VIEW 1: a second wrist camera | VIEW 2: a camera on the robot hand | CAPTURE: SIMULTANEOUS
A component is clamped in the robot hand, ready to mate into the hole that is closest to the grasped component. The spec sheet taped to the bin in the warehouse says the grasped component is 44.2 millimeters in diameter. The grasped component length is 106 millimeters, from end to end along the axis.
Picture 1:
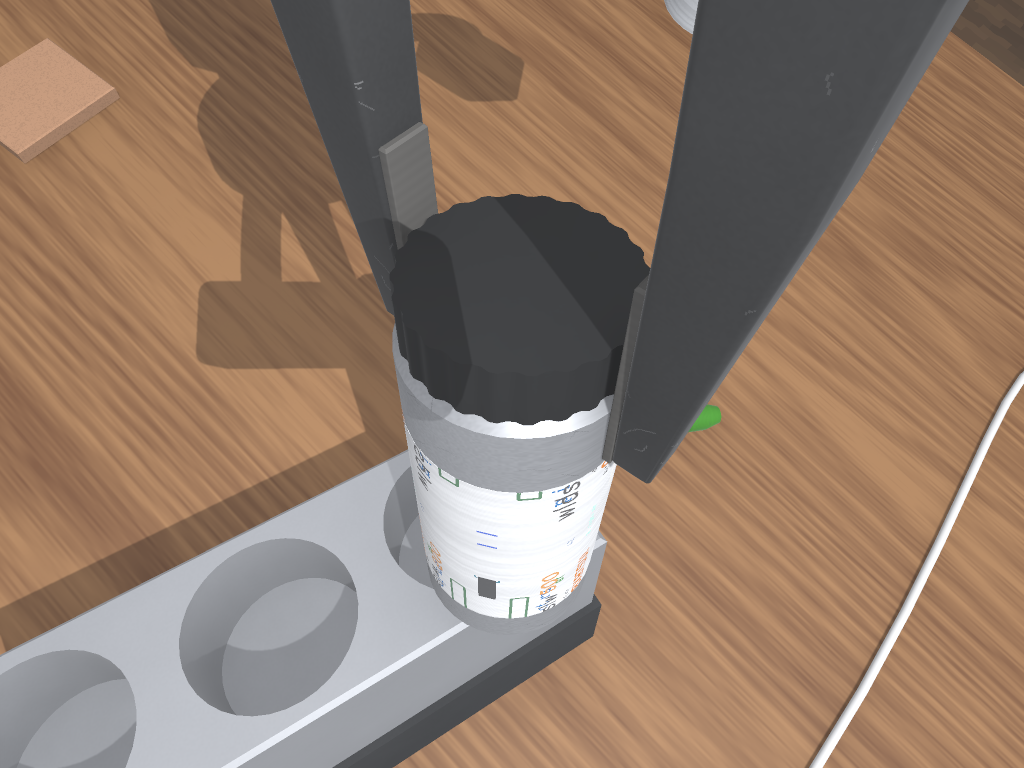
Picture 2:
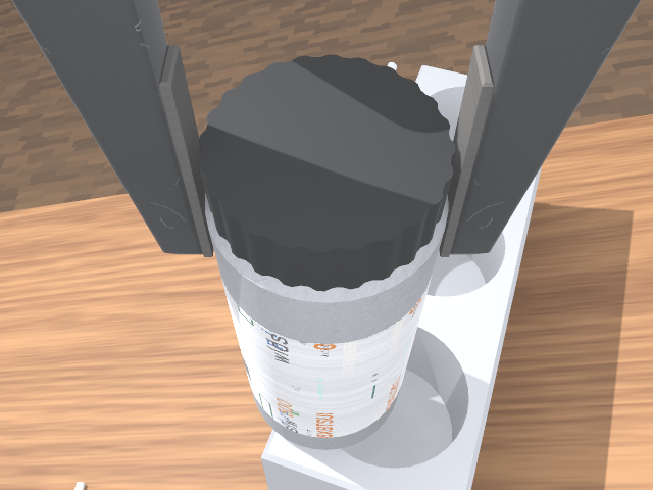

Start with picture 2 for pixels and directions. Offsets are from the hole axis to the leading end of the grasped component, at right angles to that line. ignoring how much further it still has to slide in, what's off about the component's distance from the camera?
it's too far
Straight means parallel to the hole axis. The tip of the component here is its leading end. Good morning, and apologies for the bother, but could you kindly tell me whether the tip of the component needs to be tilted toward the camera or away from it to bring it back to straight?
Toward
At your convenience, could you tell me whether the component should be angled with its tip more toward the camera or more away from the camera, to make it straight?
Toward
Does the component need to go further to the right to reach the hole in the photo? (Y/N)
Y
